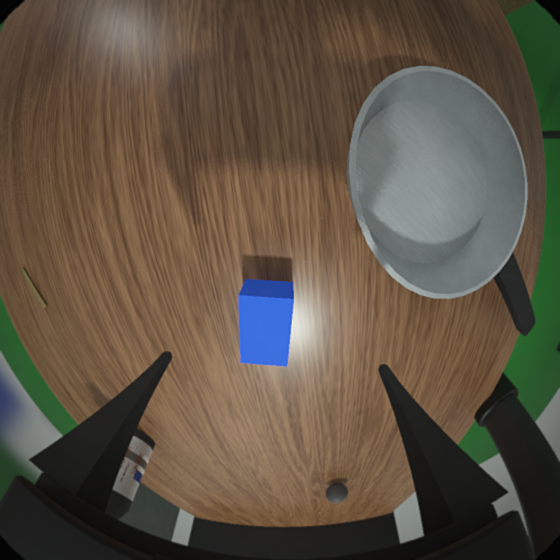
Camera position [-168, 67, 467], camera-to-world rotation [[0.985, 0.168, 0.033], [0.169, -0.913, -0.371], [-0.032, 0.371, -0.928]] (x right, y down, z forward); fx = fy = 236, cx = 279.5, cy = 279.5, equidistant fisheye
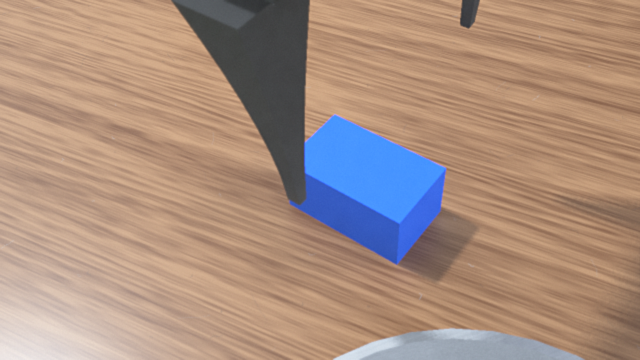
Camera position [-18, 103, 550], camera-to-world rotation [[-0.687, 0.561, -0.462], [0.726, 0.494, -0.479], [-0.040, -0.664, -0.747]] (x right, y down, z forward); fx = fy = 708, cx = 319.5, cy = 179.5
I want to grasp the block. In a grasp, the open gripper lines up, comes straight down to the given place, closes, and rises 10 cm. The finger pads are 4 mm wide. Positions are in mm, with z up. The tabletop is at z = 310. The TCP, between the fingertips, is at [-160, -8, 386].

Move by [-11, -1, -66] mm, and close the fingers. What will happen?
It's held firmly, and lifts cleanly.
